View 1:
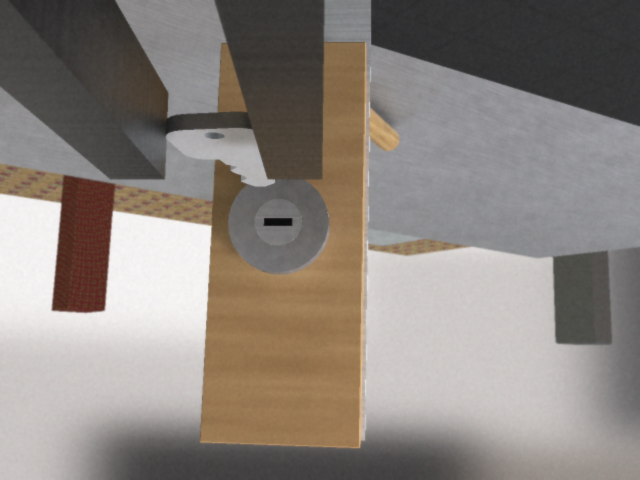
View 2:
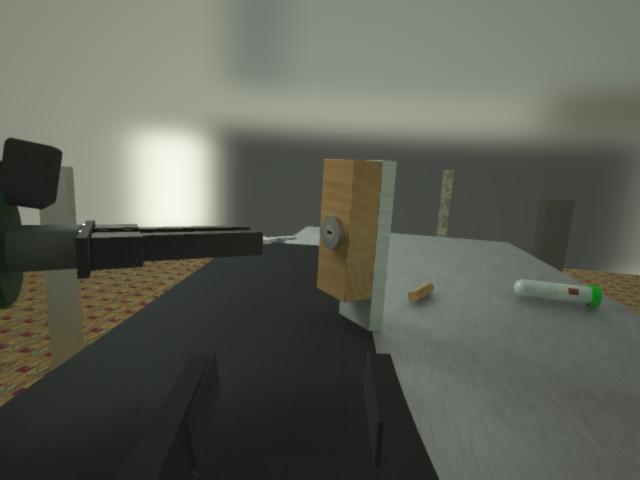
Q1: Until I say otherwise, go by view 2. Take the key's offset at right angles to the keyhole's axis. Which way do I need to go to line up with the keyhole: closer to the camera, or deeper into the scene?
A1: Closer to the camera.
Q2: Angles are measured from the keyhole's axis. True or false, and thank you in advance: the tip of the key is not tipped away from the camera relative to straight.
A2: False
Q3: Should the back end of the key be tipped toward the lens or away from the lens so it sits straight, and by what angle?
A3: Away from the lens, 3°
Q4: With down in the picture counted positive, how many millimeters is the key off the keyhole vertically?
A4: 3.3 mm
